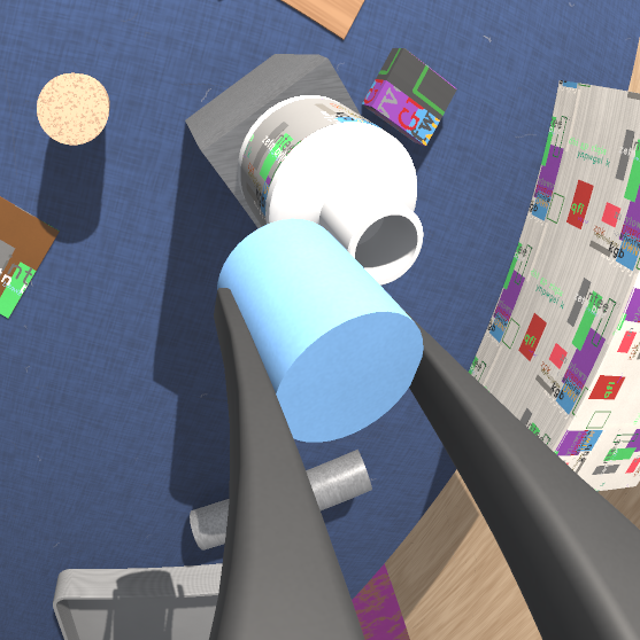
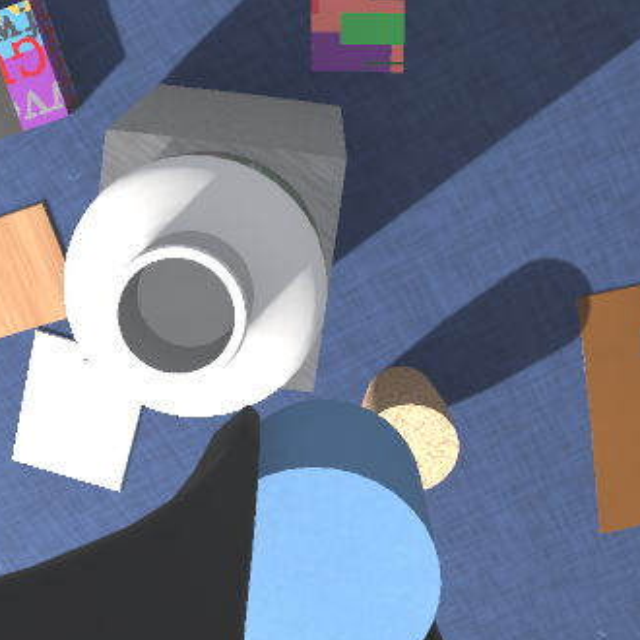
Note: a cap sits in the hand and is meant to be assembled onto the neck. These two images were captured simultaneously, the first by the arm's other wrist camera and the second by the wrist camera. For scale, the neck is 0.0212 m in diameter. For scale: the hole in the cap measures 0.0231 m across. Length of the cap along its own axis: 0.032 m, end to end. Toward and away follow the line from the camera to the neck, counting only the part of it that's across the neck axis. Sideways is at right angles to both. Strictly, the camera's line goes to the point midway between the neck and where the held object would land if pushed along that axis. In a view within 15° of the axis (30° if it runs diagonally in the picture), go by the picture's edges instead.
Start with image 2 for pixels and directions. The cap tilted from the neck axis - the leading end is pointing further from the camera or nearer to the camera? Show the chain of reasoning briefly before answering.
Leading end at [324, 492]
30 mm back along its center line: [315, 580]
If it were straight, that would be at [331, 594]
The difference has a component of 11.6 px nearer to the camera
At about 8.05 px/mm, that's 11.6 / 8.05 = 1.4 mm
Its rear end leans asin(1.4 / 30) = 3° that way, so its leading end points further from the camera
Answer: Further
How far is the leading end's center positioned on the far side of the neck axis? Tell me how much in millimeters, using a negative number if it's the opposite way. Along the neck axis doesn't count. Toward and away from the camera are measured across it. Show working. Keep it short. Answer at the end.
Image 2: leading end at [324, 492], neck at [175, 316]
Image 1: leading end at [280, 279], neck at [387, 248]
Let g be the gap along the axis, d the offset away from image 2's camera, and s the offset to the right in image 2
s ≈ 25.3 mm
In image 2 it looks 9.6 mm out along the axis: 0.23 g + 0.89 d - 0.38 s = 9.6
In image 1 it looks -10.6 mm out along the axis: 0.67 g - 0.72 d - 0.19 s = -10.6
Solving: g = 11.4 mm, d = 18.6 mm
Answer: 18.6
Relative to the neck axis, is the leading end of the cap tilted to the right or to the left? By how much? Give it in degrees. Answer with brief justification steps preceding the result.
Leading end at [324, 492]
30 mm back along its center line: [315, 580]
If it were straight, that would be at [331, 594]
The difference has a component of 18.4 px to the left
At about 9.04 px/mm, that's 18.4 / 9.04 = 2.0 mm
Its rear end leans asin(2.0 / 30) = 4° that way, so its leading end points to the right
Answer: 4° right
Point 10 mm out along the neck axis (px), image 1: [406, 270]
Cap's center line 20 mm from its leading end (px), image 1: [322, 338]
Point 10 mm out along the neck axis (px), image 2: [166, 330]
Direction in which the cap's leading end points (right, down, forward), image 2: [0.11, -0.19, 0.98]
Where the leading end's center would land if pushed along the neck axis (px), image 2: [322, 464]
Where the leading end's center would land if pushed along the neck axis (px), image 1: [264, 251]
